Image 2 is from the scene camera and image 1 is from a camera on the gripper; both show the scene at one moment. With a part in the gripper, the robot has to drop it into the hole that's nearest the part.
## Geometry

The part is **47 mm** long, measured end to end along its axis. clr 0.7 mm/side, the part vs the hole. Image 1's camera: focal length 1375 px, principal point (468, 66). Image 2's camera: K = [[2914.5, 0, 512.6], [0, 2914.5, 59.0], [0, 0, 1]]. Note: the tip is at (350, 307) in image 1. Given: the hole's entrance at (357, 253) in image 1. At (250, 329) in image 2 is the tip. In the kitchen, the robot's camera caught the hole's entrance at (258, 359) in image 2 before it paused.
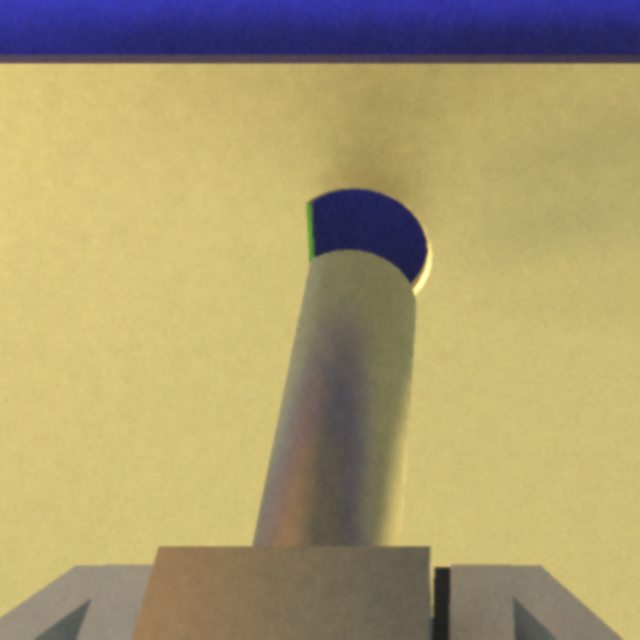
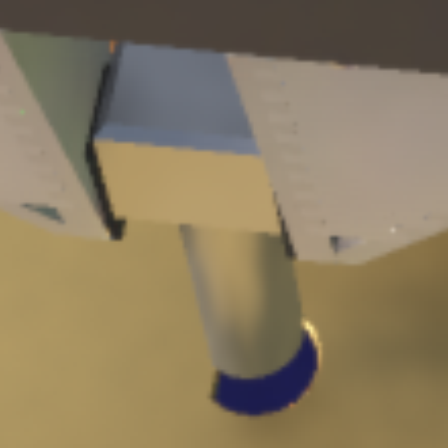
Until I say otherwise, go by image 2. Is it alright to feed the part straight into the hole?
Yes. It's lined up and straight, so push it straight in.
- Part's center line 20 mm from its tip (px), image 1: (325, 483)
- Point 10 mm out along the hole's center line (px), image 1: (347, 323)
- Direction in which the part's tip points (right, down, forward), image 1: [0.00, -0.39, 0.92]
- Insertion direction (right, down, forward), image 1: [0.00, -0.39, 0.92]
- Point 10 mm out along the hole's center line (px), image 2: (248, 312)
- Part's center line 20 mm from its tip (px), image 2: (229, 228)
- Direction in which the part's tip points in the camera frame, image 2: [0.02, 0.53, 0.85]
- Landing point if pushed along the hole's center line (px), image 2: (257, 363)
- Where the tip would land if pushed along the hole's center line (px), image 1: (357, 258)
